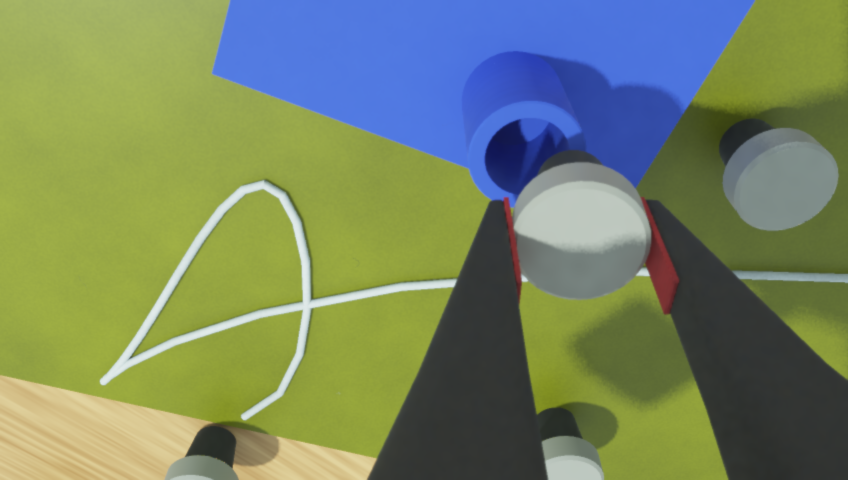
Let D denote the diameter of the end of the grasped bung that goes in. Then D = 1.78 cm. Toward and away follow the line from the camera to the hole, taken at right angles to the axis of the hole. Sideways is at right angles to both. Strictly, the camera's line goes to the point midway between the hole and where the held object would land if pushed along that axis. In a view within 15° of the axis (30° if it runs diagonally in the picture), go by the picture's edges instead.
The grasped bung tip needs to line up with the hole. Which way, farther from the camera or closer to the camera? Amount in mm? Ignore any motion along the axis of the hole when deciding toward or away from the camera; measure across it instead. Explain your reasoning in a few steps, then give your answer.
Tip at [571, 182], hole at [527, 157]
Gap along the axis ≈ 1.9 mm
Pushed straight in, it lands at [570, 178]
Its miss has a component of 32.6 px farther from the camera
Scale that way ≈ 4.14 px/mm
Offset = 32.6 / 4.14 = 7.9 mm
=> 7.9 mm closer
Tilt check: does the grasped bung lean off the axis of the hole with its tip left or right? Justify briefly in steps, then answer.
Tip at [571, 182]
20 mm back along its center line: [578, 227]
If it were straight, that would be at [589, 231]
The difference has a component of 9.9 px left
At about 5.42 px/mm, that's 9.9 / 5.42 = 1.8 mm
Its tail end leans asin(1.8 / 20) = 5° that way, so its tip points right
=> right
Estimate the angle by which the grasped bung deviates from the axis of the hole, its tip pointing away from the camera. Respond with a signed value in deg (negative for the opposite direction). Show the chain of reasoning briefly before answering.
If it were straight, the grasped bung would be seen about 30° from end-on
It's seen about 26° from end-on
Its tail end leans 30 - 26 = 4° closer to the camera, so its tip points farther from the camera
=> 4
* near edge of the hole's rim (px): [514, 120]
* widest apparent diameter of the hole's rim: 87 px
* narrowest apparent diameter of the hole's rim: 76 px
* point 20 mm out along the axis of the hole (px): [539, 204]
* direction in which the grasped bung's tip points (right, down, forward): [0.12, -0.50, 0.86]
